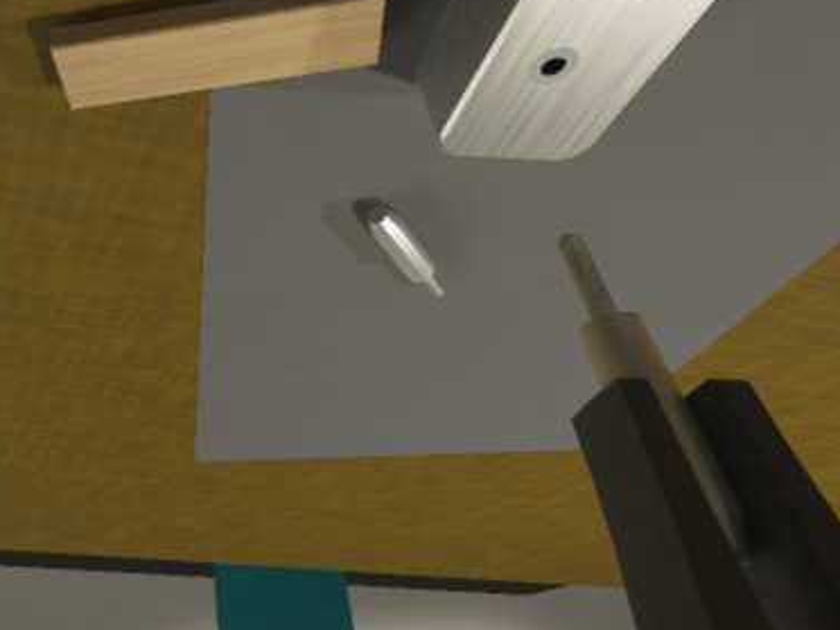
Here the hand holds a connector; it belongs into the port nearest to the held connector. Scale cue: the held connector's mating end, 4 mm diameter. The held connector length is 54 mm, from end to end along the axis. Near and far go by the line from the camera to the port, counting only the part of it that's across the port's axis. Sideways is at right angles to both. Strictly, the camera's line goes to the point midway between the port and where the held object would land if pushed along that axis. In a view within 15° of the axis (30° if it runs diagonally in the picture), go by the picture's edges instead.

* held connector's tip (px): [567, 237]
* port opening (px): [553, 66]
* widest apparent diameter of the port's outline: 28 px
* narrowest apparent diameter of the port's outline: 16 px

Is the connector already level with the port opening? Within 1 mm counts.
no
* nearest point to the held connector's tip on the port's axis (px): [633, 212]
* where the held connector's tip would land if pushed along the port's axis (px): [500, 92]
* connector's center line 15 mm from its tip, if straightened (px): [602, 310]
